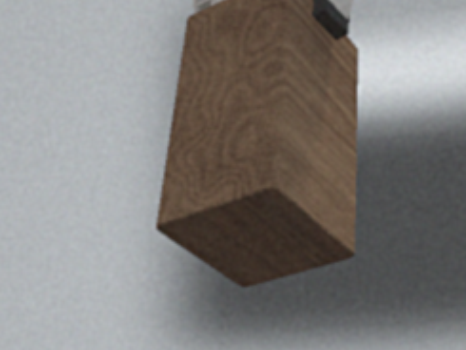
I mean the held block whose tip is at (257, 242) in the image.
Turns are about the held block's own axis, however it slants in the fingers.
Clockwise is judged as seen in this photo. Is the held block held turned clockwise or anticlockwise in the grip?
Clockwise
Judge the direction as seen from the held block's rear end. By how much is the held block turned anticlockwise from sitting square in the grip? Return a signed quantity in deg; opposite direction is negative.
4
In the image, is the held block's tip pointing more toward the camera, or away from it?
Toward
